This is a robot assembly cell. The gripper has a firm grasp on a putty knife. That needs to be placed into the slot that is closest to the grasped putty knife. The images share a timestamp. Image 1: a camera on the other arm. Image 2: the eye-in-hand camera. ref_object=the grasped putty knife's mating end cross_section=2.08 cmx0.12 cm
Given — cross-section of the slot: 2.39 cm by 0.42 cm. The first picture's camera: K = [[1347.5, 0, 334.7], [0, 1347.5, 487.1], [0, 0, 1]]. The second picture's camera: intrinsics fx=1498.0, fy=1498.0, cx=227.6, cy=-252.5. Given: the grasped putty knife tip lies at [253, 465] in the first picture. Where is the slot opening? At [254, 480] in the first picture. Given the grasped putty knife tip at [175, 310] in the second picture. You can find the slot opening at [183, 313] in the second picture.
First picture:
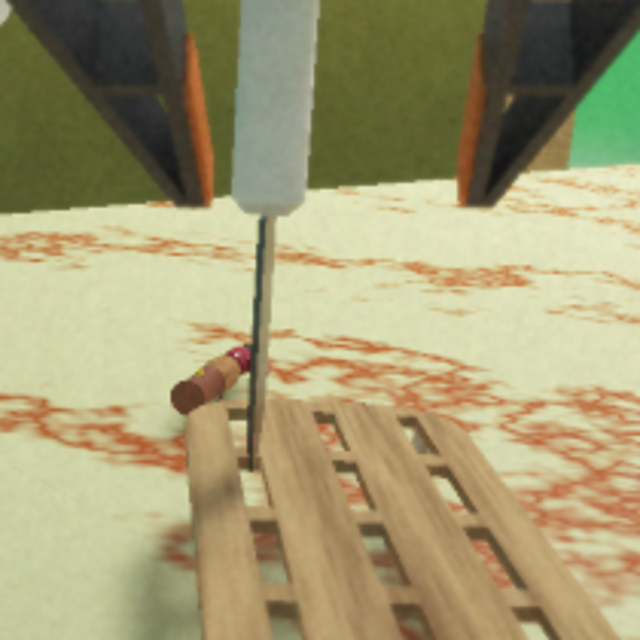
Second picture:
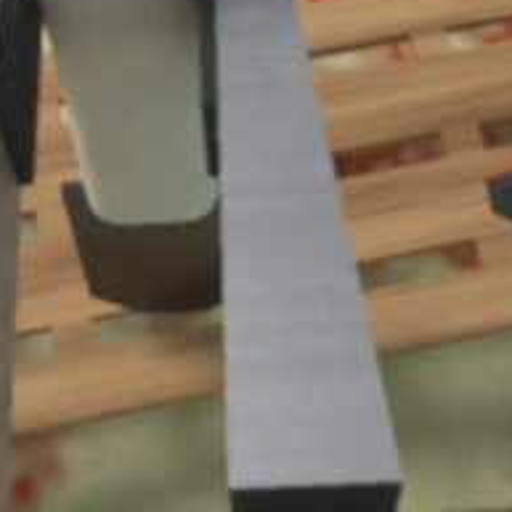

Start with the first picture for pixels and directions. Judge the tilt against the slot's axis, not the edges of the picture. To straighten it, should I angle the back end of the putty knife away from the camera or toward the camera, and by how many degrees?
Toward the camera, 2 degrees
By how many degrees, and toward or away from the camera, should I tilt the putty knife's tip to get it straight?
2 degrees, away from the camera.
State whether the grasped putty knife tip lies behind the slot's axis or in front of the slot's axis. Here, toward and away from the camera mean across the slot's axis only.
Behind
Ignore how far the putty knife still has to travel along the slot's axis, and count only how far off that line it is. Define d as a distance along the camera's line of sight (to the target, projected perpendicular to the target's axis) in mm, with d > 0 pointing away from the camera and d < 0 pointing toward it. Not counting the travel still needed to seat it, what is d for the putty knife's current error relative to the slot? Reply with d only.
1.0
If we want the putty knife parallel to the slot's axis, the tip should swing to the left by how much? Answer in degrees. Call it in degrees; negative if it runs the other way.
+1
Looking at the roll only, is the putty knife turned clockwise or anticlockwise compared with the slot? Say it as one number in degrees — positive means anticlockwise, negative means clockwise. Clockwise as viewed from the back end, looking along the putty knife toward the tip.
-10
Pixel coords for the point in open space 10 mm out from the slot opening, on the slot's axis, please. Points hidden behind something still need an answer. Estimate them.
[258, 421]
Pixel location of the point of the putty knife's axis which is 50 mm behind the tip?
[272, 146]
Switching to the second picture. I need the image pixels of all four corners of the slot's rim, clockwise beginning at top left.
[91, 316], [267, 280], [274, 311], [96, 348]
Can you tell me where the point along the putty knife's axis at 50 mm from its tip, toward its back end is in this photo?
[148, 144]
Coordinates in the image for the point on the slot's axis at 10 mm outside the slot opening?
[181, 285]
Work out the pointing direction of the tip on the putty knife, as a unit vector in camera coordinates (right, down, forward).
[0.03, 0.64, 0.77]
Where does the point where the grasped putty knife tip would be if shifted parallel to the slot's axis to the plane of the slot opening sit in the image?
[175, 317]
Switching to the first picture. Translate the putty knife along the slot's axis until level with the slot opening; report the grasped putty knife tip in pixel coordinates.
[252, 478]
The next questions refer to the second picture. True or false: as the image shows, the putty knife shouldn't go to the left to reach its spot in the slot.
True
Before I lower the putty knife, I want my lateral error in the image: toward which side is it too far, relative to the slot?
The left.
